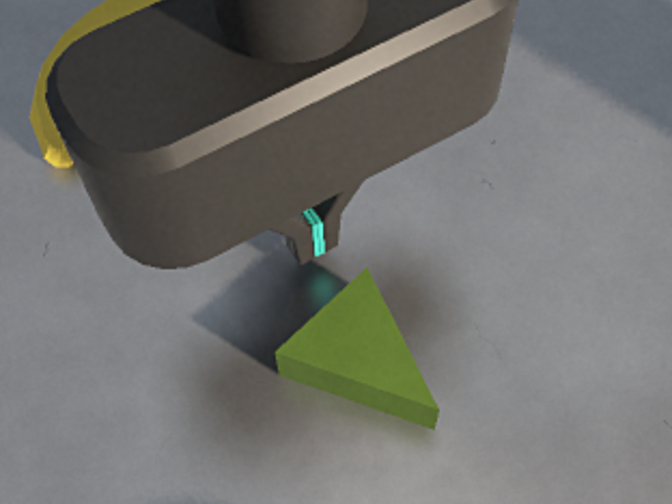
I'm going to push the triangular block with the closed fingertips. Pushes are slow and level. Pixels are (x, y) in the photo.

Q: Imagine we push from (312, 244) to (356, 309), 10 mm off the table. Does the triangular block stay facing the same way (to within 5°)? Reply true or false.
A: false
